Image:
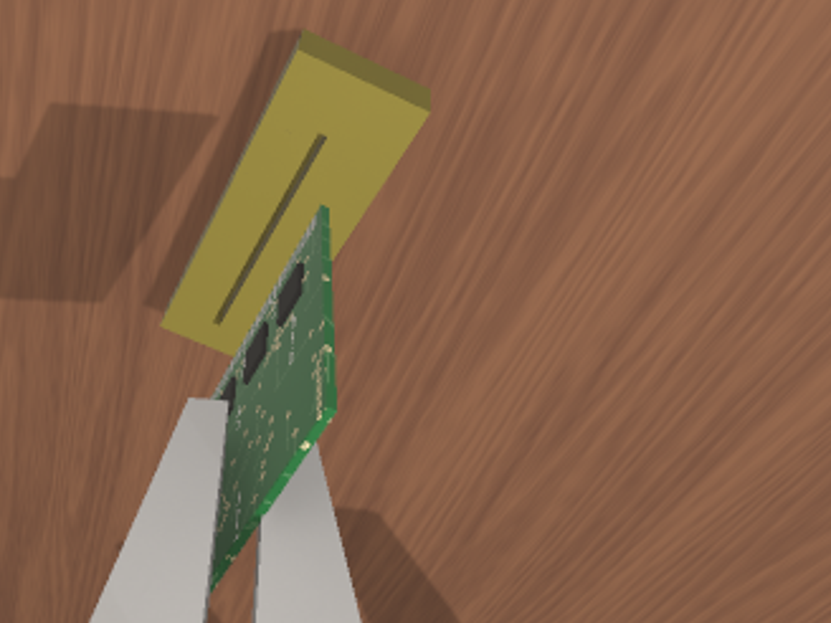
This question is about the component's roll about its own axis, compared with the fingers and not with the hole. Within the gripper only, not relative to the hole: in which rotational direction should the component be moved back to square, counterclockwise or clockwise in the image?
Counterclockwise
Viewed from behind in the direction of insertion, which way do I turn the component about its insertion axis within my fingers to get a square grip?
Anticlockwise
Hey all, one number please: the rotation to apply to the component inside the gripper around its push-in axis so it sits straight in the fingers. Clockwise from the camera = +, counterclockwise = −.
-20°
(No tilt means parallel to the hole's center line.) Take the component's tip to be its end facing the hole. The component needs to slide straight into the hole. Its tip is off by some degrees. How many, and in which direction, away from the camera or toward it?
9 degrees, away from the camera.
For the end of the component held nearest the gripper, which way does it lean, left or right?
right
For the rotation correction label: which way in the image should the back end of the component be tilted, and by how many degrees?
Left, 5°
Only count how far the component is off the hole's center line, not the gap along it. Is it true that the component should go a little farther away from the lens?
Yes
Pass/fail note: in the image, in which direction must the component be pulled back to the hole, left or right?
Left
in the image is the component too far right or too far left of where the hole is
too far right
